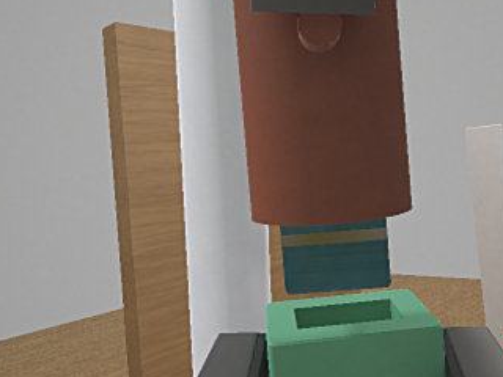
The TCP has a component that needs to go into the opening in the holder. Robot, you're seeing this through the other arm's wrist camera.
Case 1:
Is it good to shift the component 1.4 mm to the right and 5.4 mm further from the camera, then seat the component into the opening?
No. Twist the component 5° anticlockwise, as seen from its back end. Then make that move, and slide it straight in.
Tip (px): (336, 283)
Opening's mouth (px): (346, 313)
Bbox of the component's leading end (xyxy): [288, 273, 388, 294]
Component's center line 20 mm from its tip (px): (328, 178)
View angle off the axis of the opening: 70°
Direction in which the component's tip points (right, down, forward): [0.08, 1.00, 0.03]
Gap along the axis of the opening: 7.7 mm
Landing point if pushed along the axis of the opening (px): (340, 323)
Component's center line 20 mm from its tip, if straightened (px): (328, 178)
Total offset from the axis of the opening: 5.6 mm
